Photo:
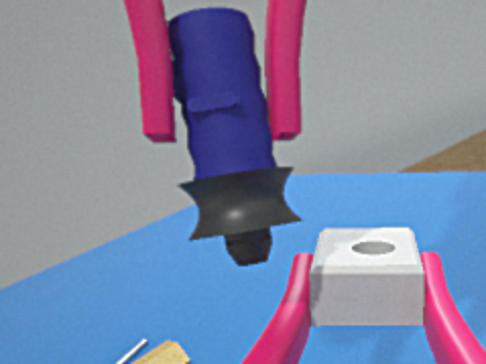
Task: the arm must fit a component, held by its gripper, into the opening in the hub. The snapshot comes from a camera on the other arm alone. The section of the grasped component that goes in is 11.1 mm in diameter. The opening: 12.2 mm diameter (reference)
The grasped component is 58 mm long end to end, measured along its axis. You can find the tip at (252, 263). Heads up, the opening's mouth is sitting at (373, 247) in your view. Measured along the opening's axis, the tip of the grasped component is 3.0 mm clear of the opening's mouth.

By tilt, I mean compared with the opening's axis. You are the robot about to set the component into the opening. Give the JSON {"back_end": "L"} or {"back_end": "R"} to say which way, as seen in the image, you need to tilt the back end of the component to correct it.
{"back_end": "R"}
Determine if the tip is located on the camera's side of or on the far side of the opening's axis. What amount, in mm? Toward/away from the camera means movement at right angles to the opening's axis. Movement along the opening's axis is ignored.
Camera's side, 18 mm
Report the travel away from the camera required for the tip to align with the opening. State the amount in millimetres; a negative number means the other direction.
+18
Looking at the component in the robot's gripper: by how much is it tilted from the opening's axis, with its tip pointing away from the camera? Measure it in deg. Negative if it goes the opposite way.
-14
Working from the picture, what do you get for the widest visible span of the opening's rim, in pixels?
44 px
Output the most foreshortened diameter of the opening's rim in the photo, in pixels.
14 px
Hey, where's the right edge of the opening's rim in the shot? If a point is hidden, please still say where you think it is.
(395, 246)
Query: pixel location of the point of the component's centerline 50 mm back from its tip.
(215, 56)
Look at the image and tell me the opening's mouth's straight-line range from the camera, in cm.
15.7 cm
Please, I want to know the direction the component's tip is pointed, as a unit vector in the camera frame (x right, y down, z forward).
[0.17, 0.98, 0.04]
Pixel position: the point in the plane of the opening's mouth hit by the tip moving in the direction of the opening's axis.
(253, 275)
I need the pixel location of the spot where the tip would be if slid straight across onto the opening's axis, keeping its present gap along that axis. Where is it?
(373, 237)
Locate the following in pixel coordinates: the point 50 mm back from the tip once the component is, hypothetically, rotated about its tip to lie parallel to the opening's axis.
(239, 45)
